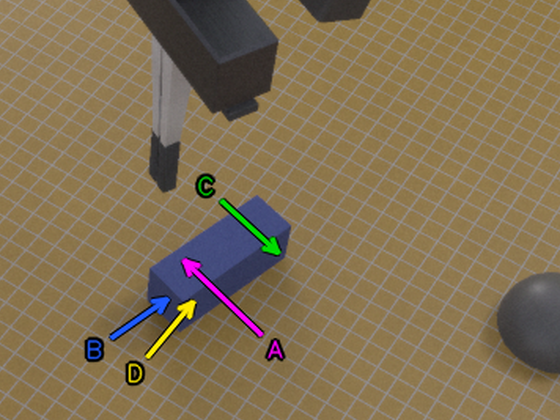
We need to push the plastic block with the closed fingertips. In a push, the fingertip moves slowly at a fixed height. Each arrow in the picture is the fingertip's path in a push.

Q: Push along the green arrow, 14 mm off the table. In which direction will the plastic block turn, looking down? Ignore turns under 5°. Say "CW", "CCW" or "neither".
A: CW
